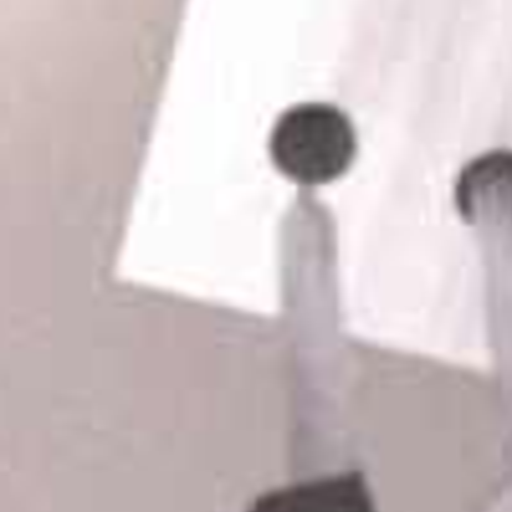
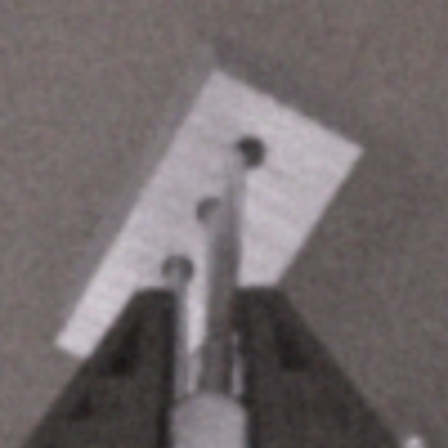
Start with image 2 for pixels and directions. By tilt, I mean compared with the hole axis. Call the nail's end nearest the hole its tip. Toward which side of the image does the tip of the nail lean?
Right
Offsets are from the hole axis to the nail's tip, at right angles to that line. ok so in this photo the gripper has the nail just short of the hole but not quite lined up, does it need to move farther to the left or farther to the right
farther to the right
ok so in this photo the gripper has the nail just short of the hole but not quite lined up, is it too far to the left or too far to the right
too far to the left
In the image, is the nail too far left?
Yes
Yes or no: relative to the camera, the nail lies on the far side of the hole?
No
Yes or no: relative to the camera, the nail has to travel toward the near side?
No
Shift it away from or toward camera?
Away
